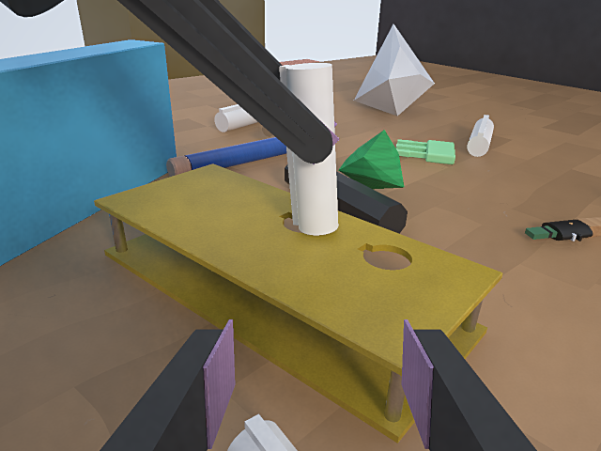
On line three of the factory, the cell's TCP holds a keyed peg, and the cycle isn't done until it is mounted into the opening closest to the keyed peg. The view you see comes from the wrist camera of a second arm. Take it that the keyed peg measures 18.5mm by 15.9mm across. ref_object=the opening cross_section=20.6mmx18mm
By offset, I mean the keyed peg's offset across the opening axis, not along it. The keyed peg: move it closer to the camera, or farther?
Farther
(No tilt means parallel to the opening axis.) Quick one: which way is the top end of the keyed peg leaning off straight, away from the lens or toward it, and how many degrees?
Away from the lens, 2°
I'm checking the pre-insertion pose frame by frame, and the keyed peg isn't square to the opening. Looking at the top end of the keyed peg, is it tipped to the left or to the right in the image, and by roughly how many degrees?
To the left, about 6°
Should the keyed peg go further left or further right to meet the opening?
left
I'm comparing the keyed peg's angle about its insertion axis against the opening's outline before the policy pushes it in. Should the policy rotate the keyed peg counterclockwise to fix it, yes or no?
No.
